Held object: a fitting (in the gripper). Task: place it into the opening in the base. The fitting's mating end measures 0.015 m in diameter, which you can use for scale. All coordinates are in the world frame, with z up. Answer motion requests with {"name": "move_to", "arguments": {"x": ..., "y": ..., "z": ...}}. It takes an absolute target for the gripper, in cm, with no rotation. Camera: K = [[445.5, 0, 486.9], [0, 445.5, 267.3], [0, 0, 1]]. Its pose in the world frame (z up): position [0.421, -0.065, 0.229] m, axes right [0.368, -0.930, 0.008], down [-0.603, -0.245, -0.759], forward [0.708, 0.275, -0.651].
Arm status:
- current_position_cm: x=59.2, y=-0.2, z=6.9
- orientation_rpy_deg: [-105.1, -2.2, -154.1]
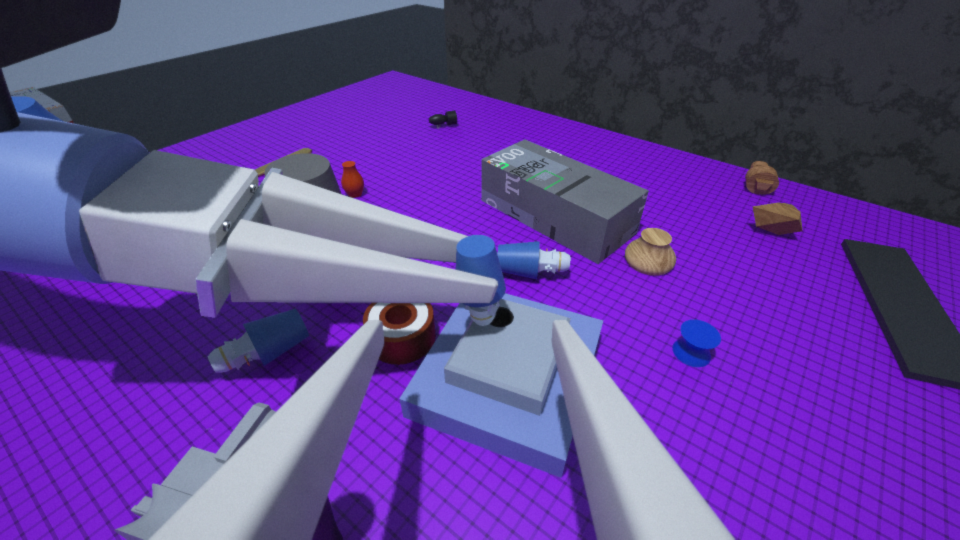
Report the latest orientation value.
[-105.1, -2.2, -154.1]
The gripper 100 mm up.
{"name": "move_to", "arguments": {"x": 59.2, "y": -0.2, "z": 16.9}}
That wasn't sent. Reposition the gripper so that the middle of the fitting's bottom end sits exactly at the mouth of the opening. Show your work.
Now at x=59.2, y=-0.2, z=6.9
Move by x=0.6, y=-0.8, z=-0.1
x: 59.2 + 0.6 = 59.8
y: -0.2 - 0.8 = -1.0
z: 6.9 - 0.1 = 6.8
Answer: {"name": "move_to", "arguments": {"x": 59.8, "y": -1.0, "z": 6.8}}
